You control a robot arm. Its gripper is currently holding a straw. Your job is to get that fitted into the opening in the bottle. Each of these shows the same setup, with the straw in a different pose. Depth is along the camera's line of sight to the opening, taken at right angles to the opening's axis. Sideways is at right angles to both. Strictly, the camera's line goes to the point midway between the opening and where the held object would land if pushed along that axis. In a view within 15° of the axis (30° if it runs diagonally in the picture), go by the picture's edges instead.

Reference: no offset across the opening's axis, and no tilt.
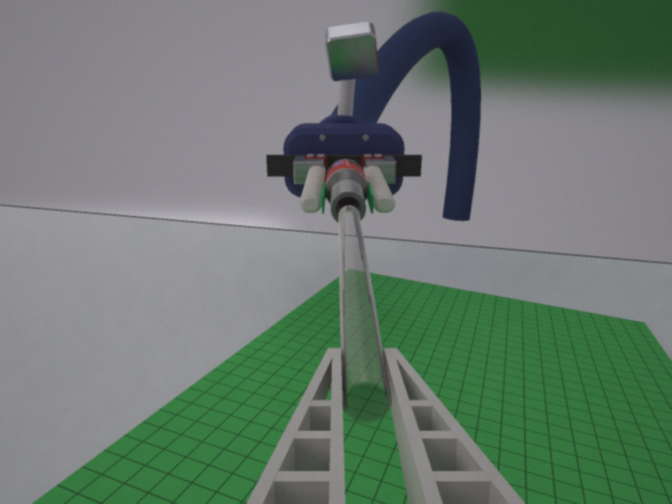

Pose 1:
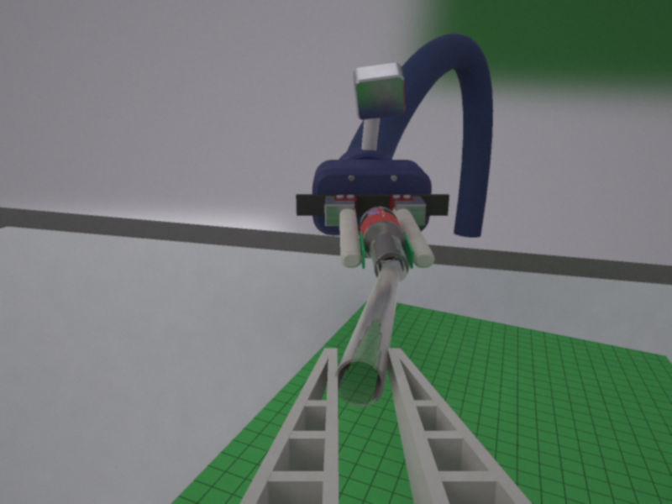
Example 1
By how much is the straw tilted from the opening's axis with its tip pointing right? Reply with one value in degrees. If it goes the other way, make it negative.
+5
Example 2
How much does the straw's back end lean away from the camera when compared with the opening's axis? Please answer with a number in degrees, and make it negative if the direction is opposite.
-16
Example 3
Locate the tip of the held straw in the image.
[389, 276]

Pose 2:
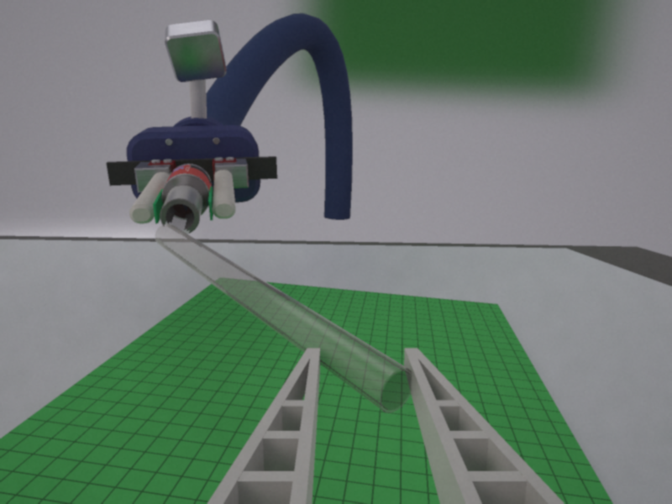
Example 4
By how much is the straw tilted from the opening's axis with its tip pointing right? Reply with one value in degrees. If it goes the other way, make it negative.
-23
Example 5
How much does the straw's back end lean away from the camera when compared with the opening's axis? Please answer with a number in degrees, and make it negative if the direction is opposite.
-11
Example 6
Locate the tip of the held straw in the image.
[167, 235]

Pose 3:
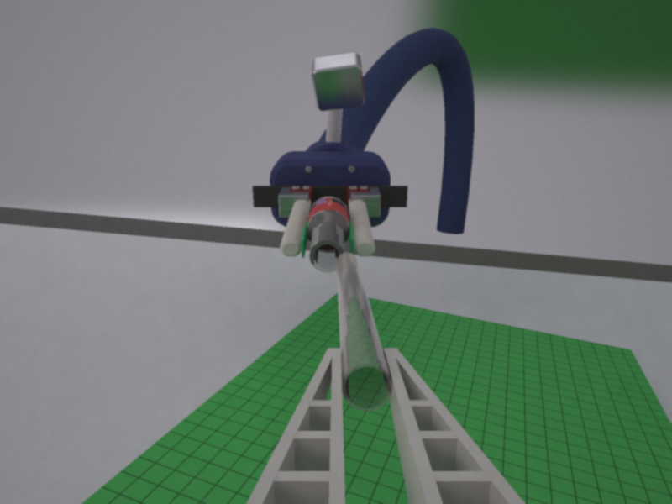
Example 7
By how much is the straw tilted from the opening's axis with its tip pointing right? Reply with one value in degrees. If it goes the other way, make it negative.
0
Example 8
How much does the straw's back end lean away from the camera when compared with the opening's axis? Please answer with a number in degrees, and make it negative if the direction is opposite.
-11
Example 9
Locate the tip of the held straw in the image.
[347, 262]

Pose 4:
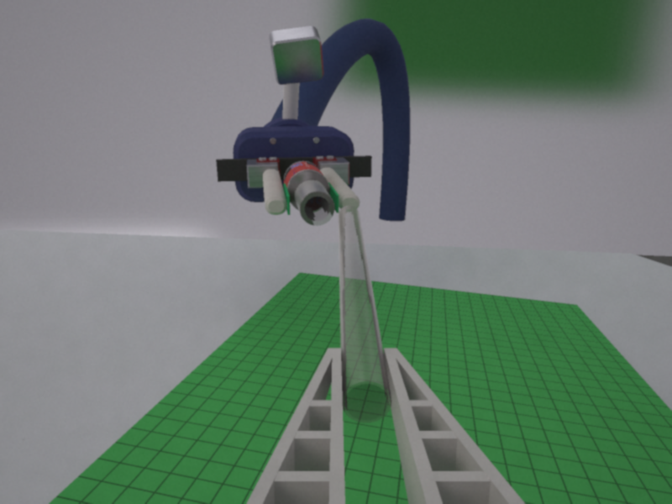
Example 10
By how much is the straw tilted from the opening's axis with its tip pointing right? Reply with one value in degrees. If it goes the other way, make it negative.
+8
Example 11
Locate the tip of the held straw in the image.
[349, 215]

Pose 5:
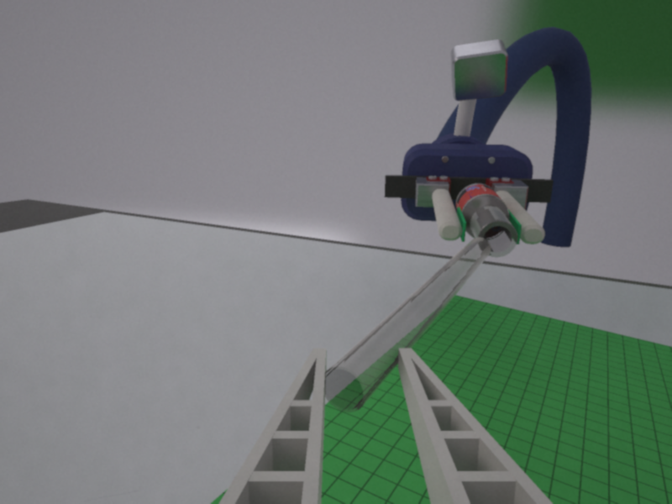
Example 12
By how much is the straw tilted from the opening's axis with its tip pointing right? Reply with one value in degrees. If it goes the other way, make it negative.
+14
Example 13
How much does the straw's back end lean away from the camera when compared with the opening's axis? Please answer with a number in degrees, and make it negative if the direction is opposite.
-13
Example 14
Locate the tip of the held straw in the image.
[479, 248]

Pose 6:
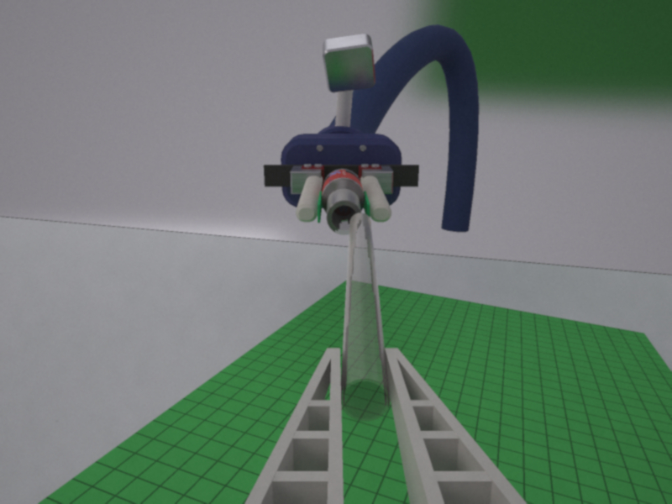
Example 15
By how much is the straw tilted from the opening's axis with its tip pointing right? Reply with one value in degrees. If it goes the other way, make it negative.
+2
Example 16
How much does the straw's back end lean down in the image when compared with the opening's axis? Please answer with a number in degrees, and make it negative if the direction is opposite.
0
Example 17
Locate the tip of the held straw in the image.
[360, 223]
